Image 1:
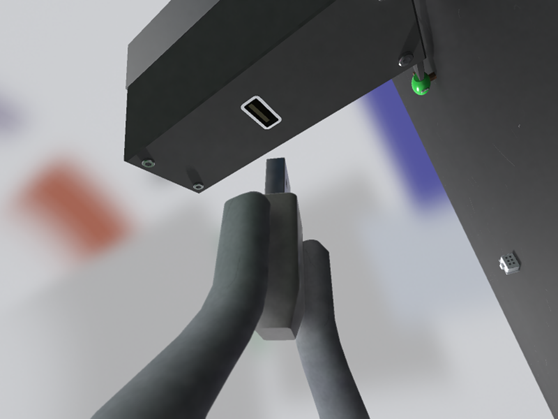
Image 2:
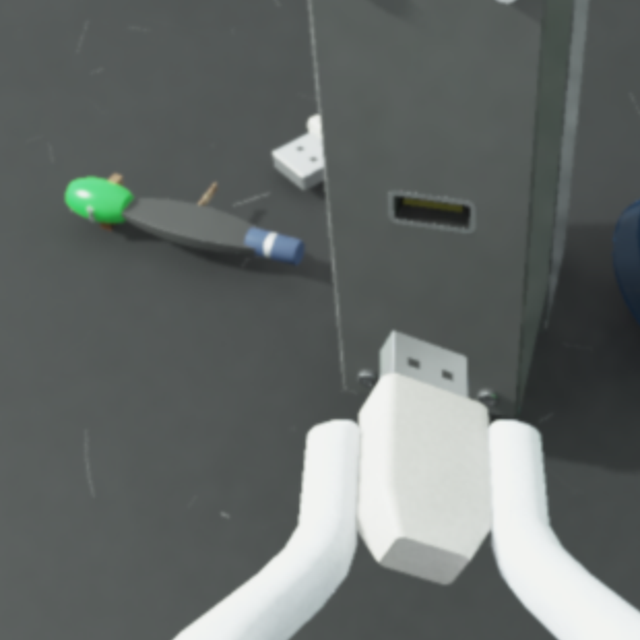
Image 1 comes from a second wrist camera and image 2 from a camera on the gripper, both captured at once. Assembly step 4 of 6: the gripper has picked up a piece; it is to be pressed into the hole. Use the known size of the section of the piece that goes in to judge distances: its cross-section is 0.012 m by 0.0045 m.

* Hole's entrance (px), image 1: (262, 113)
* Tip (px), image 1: (279, 173)
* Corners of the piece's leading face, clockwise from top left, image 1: (266, 158), (284, 156), (290, 187), (274, 189)
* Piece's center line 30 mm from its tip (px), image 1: (276, 287)
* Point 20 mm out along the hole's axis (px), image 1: (273, 165)
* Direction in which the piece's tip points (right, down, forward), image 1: [0.01, -0.82, 0.57]
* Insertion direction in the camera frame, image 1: [-0.19, -0.87, 0.45]
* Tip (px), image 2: (424, 353)
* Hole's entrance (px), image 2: (431, 212)
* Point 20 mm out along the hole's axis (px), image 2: (402, 298)
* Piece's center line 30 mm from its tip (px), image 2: (424, 507)
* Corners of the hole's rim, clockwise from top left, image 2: (393, 194), (470, 205), (470, 229), (394, 218)
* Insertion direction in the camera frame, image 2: [0.22, -0.73, 0.64]
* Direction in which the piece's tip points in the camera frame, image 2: [0.00, -0.68, 0.73]
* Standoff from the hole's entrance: 27.1 mm
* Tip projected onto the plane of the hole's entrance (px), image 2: (460, 232)
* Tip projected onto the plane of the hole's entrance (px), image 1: (261, 98)
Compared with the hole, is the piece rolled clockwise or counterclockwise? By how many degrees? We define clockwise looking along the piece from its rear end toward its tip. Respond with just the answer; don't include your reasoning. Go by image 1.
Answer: Clockwise, 26°
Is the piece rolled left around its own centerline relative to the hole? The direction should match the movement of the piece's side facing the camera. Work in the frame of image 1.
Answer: No
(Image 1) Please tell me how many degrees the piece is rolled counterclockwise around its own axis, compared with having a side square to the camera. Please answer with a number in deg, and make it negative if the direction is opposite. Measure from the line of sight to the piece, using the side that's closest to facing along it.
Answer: 9
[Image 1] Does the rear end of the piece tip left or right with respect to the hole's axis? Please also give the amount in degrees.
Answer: Left, 11°
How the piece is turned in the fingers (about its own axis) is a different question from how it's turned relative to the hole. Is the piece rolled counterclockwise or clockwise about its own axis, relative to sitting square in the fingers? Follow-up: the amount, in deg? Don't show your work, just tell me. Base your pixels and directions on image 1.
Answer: Clockwise, 26°
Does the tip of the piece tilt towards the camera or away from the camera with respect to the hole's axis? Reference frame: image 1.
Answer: Away
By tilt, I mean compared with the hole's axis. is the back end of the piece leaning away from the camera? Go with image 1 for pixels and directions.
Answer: no
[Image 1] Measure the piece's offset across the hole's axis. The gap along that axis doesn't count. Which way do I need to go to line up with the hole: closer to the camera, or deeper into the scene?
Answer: Deeper into the scene.
